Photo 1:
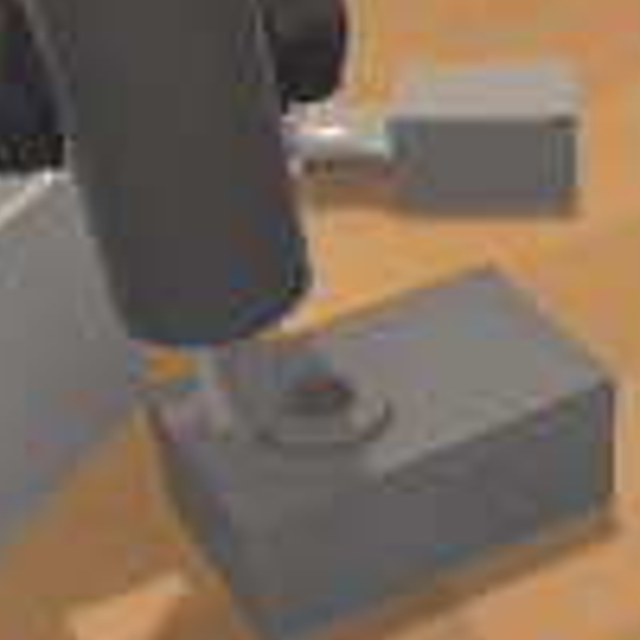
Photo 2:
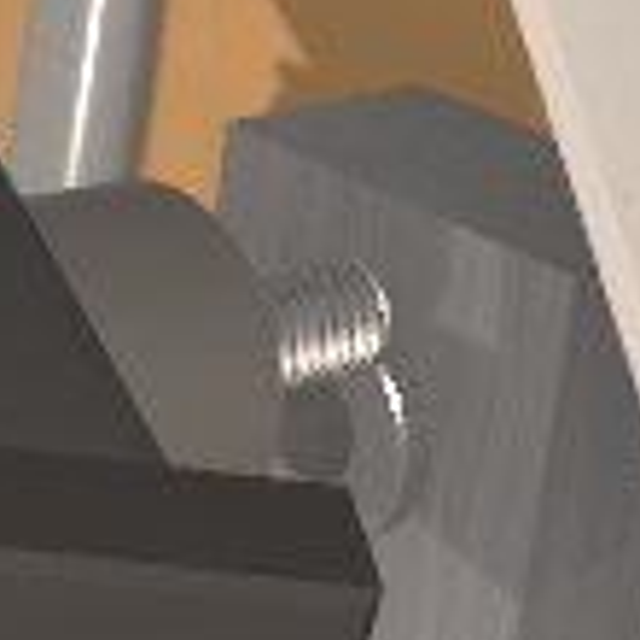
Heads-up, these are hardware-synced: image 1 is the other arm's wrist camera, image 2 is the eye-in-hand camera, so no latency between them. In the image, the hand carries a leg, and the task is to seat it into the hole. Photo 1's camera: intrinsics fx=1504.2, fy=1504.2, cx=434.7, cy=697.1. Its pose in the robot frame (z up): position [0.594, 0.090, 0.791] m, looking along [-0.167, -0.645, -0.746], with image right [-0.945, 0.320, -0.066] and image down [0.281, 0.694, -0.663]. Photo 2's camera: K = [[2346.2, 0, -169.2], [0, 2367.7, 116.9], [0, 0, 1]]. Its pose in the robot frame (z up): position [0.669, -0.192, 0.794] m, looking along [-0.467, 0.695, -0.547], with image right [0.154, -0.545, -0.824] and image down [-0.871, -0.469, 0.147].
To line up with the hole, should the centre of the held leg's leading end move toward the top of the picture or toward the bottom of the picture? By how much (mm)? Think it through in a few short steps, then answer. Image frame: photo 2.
Tip at (348, 312), hole at (308, 422)
Gap along the axis ≈ 0.3 mm
Pushed straight in, it lands at (351, 312)
Its miss has a component of 94.2 px toward the top of the picture
Scale that way ≈ 12.3 px/mm
Offset = 94.2 / 12.3 = 7.7 mm
=> 7.7 mm down
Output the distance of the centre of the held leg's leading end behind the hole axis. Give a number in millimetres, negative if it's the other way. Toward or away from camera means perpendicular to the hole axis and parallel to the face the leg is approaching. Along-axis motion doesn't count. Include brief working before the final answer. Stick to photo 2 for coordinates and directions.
Photo 2: tip at (348, 312), hole at (308, 422)
Photo 1: tip at (242, 410), hole at (320, 396)
Let g be the gap along the axis, d the offset away from photo 2's camera, and s the offset downward in photo 2
s ≈ -7.7 mm
In photo 2 it looks -5.9 mm out along the axis: 0.74 g + 0.68 d + 0.02 s = -5.9
In photo 1 it looks -0.5 mm out along the axis: 0.8 g - 0.34 d + 0.49 s = -0.5
Solving: g = 0.3 mm, d = -8.8 mm
=> -8.8
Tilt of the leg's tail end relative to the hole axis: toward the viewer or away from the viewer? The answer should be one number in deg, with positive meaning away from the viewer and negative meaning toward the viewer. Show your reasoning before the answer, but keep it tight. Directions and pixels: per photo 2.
If it were straight, the leg would be seen about 46° from end-on
It's seen about 45° from end-on
Its tail end leans 46 - 45 = 1° toward the viewer, so its tip points away from the viewer
=> -1
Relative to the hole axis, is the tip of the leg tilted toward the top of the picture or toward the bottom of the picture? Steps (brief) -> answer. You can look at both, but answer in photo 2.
Tip at (348, 312)
20 mm back along its center line: (166, 354)
If it were straight, that would be at (165, 363)
The difference has a component of 8.5 px toward the top of the picture
At about 13.22 px/mm, that's 8.5 / 13.22 = 0.6 mm
Its tail end leans asin(0.6 / 20) = 2° that way, so its tip points toward the bottom of the picture
=> Down
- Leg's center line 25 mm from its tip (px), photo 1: (206, 262)
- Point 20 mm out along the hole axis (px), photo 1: (303, 277)
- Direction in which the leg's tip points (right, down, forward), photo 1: [0.10, 0.65, 0.76]
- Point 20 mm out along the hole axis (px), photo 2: (129, 477)
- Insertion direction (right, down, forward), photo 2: [0.82, -0.15, 0.55]
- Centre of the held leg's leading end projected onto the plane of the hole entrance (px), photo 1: (242, 412)
